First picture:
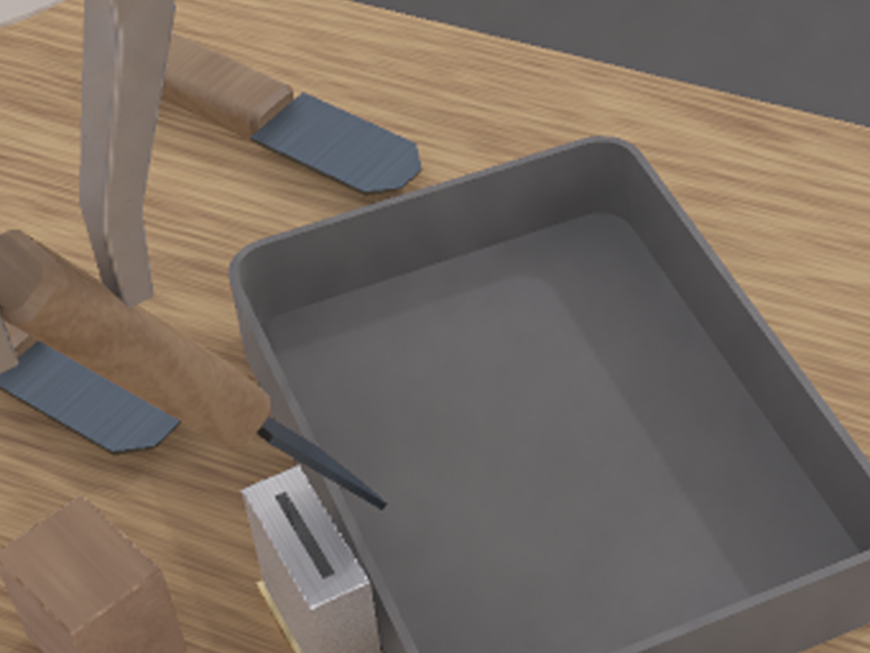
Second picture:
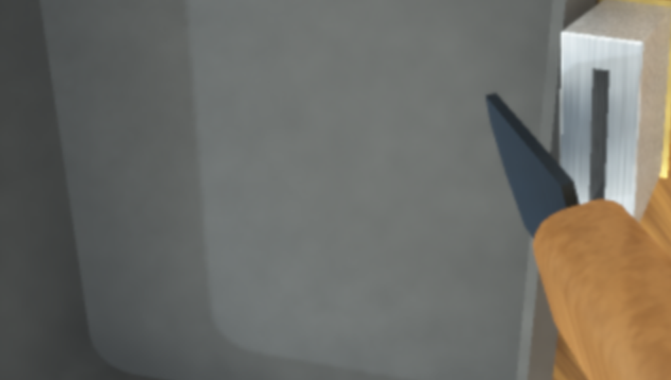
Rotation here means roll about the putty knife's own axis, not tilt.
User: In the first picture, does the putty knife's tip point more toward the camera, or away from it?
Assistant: away
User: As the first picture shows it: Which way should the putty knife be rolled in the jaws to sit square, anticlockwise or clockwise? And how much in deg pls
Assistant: clockwise, 6°
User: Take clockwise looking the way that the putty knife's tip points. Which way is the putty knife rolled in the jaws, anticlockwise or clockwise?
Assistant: anticlockwise
